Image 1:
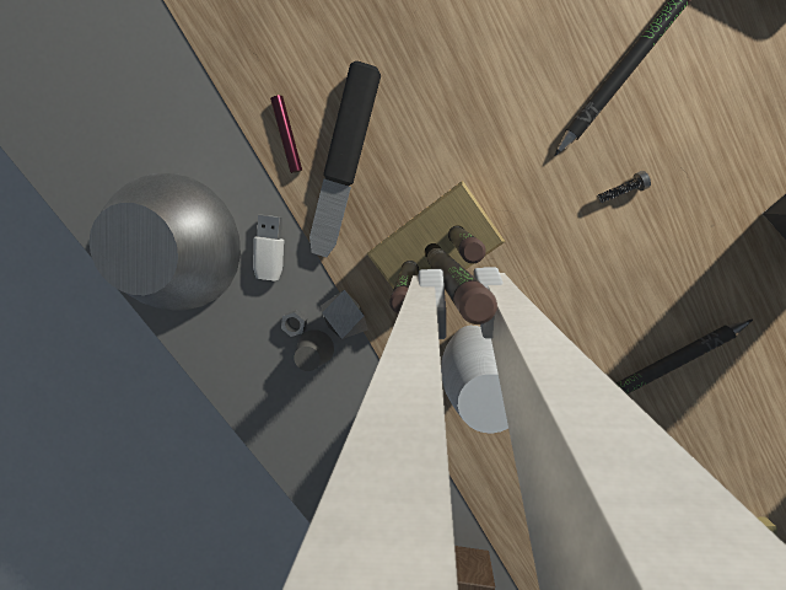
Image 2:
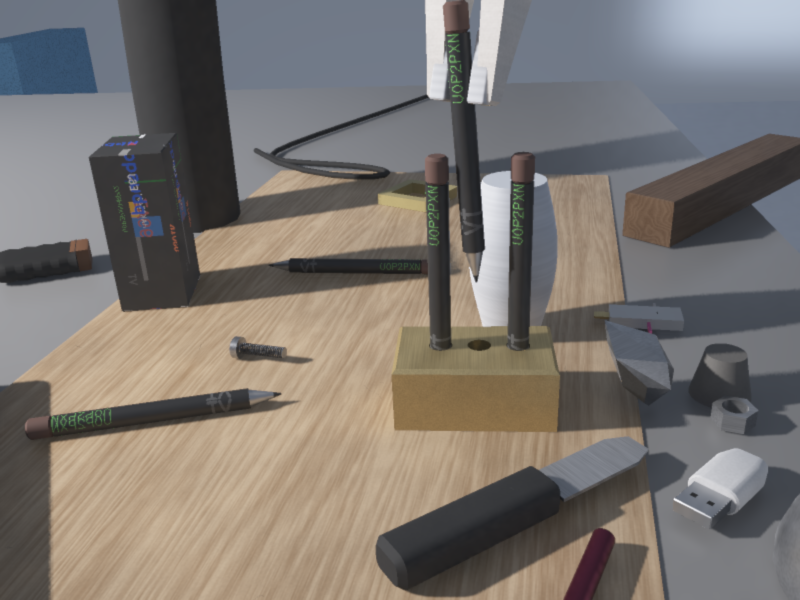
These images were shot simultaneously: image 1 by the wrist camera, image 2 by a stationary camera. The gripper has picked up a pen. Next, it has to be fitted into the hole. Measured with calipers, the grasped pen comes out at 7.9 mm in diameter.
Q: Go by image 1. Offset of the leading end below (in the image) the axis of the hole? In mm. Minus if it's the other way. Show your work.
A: Leading end at x=433, y=254, hole at x=433, y=252
Gap along the axis ≈ 25.8 mm
Pushed straight in, it lands at x=432, y=247
Its miss has a component of 4.2 px toward the top of the picture
Scale that way ≈ 2.06 px/mm
Offset = 4.2 / 2.06 = 2.0 mm
=> -2.0
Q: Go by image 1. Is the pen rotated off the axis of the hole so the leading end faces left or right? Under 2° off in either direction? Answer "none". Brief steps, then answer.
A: Leading end at x=433, y=254
50 mm back along its center line: x=450, y=273
If it were straight, that would be at x=436, y=274
The difference has a component of 13.7 px right
At about 3.31 px/mm, that's 13.7 / 3.31 = 4.1 mm
Its rear end leans asin(4.1 / 50) = 5° that way, so its leading end points left
=> left
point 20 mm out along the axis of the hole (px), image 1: x=433, y=257
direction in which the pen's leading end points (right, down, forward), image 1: [0.00, -0.21, 0.98]
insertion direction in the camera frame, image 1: [0.08, -0.22, 0.97]
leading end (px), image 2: x=476, y=282
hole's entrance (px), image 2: x=479, y=345
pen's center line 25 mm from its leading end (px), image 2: x=471, y=213
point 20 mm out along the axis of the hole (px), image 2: x=479, y=295
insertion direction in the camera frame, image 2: [0.04, 0.91, 0.42]
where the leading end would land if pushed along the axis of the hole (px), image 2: x=476, y=347
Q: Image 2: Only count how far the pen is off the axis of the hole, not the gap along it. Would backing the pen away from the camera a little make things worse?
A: No
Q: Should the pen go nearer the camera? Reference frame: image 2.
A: No
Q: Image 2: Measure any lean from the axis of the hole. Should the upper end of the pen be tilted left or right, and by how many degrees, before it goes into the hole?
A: Right, 4 degrees
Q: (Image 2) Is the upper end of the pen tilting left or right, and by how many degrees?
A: Left, 4 degrees
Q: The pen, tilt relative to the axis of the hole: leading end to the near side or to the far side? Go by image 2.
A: near side
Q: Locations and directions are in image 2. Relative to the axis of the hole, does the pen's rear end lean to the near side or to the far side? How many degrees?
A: 3° to the far side
